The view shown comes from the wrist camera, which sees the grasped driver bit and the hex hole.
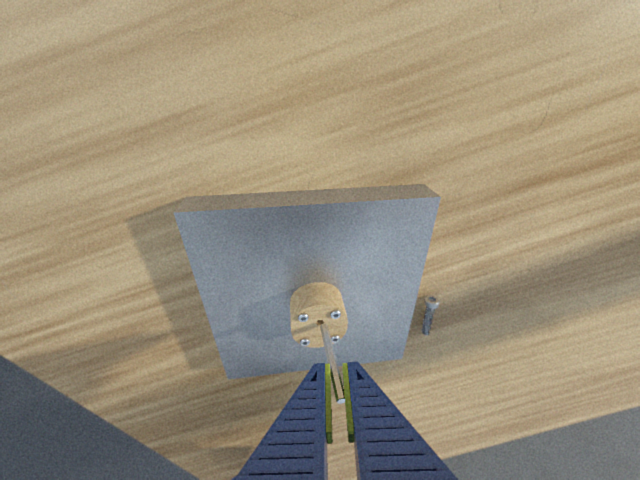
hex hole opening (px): x=320, y=322
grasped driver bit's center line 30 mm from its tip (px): x=340, y=398
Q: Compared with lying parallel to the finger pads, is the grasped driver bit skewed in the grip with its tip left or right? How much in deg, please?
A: left, 10 degrees
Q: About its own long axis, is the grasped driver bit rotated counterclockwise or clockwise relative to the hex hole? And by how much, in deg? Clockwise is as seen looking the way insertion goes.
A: Can't tell exactly from this view: probably between 15 degrees clockwise and 28 degrees counterclockwise. I'd look again from closer, or from another side.
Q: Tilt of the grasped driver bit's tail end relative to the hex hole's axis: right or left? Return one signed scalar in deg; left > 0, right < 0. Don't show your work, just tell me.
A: -3
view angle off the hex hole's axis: 49 degrees
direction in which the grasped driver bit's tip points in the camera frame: [-0.17, -0.51, 0.84]
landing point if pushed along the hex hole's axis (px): x=323, y=322
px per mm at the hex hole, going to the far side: 1.6
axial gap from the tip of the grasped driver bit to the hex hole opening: 1.7 mm
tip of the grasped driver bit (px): x=323, y=325
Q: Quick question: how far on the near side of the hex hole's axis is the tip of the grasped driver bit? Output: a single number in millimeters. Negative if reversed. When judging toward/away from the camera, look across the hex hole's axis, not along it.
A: -0.2
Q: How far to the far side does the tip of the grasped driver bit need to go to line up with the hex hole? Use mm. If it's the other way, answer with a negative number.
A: -0.2
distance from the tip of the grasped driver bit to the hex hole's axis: 1.3 mm
